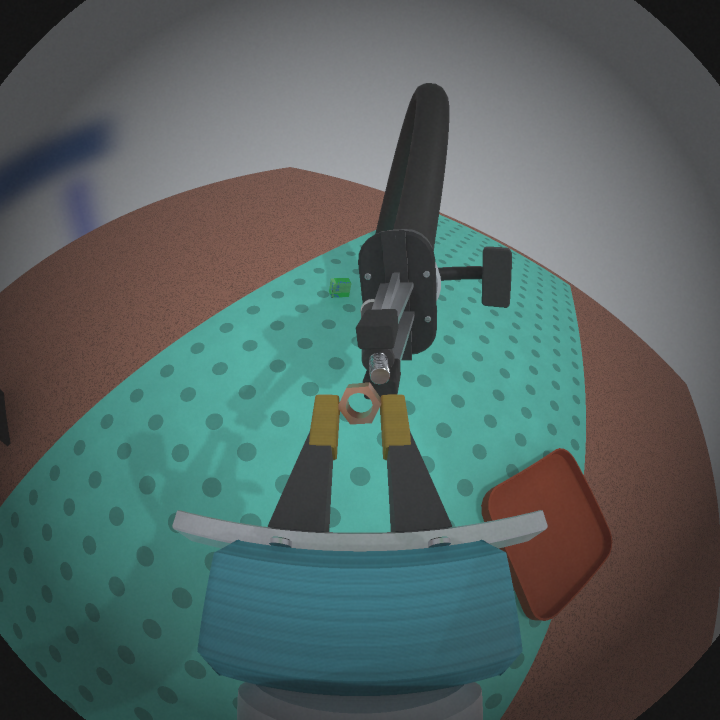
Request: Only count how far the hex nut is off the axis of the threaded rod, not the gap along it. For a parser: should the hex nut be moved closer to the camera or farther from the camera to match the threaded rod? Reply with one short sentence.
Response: It should be moved closer to the camera.
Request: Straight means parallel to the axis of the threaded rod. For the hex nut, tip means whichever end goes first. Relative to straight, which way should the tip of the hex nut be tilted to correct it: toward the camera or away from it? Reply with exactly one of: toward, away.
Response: toward
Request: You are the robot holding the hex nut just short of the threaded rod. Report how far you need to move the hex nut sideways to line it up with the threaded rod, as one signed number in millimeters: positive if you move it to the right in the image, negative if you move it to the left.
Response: +7.5 mm
